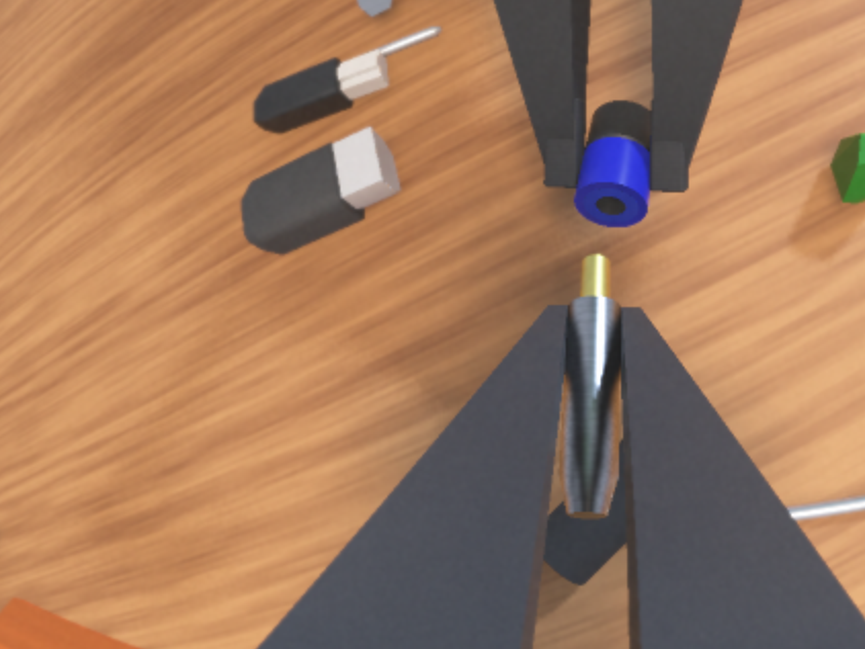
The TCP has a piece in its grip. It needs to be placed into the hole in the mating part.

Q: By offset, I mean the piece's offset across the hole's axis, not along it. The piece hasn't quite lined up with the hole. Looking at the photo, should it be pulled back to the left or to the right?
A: It should be pulled back to the right.
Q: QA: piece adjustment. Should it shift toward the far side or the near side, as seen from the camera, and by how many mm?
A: Near side, 2 mm
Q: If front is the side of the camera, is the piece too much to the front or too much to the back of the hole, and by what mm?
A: Too much to the back, 2 mm.
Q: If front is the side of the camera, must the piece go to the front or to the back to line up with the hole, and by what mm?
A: To the front, 2 mm.
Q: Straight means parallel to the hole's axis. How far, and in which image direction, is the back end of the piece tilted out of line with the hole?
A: 8° to the right
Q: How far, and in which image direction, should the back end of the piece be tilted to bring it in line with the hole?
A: 8° to the left
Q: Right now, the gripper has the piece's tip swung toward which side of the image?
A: Left
